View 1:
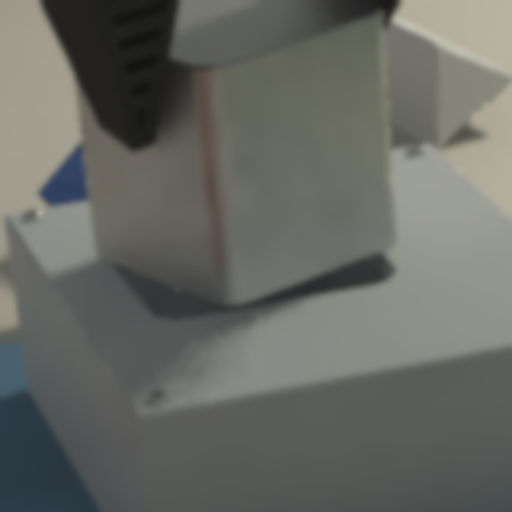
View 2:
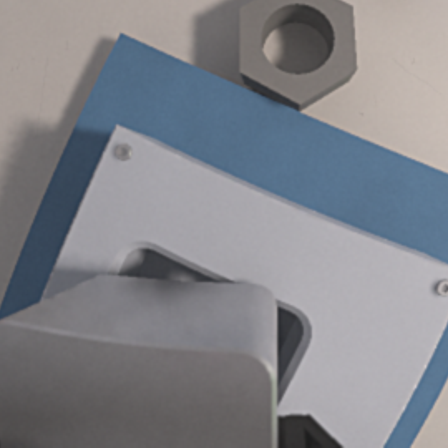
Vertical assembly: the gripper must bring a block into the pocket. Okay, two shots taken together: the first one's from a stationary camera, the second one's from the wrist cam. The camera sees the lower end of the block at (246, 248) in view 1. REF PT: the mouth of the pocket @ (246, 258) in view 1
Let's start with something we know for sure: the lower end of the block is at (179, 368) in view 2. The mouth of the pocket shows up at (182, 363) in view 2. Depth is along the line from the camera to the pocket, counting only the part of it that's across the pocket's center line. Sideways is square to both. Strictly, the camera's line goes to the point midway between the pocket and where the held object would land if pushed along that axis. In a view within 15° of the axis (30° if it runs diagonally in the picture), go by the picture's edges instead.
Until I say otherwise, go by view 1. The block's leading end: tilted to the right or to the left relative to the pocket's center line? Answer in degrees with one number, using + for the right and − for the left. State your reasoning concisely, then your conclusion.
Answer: Leading end at (246, 248)
30 mm back along its center line: (232, 108)
If it were straight, that would be at (232, 108)
The difference has a component of 0.0 px to the left
At about 4.88 px/mm, that's 0.0 / 4.88 = 0.0 mm
Its back end leans asin(0.0 / 30) = 0° that way
So: 0

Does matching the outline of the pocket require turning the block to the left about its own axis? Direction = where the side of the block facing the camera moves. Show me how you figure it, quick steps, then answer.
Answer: Across its leading end, its midline runs from (158, 281) to (330, 217)
Matched to the pocket, that would run from (137, 267) to (352, 230)
So it's rolled about 24° to the right
So: yes

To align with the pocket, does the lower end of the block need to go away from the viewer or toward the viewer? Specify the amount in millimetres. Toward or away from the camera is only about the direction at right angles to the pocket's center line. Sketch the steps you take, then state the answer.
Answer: View 1: leading end at (246, 248), pocket at (246, 258)
View 2: leading end at (179, 368), pocket at (182, 363)
Let g be the gap along the axis, d the offset away from view 1's camera, and s the offset to the right in view 1
s ≈ 0.2 mm
In view 1 it looks 1.9 mm out along the axis: 0.93 g + 0.36 d = 1.9
In view 2 it looks 1.5 mm out along the axis: 0.41 g - 0.89 d + 0.18 s = 1.5
Solving: g = 2.3 mm, d = -0.6 mm
So: 0.6 mm away

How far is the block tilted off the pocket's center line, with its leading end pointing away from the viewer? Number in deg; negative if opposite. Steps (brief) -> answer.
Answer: If it were straight, the block would be seen about 69° from end-on
It's seen about 69° from end-on
Its back end leans 69 - 69 = 0°
So: 0
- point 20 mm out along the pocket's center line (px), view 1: (237, 166)
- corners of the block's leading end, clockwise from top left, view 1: (88, 254), (260, 192), (404, 243), (230, 310)
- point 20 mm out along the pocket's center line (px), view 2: (165, 394)
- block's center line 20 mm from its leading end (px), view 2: (162, 400)
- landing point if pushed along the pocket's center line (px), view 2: (181, 365)
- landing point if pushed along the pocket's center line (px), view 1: (247, 259)
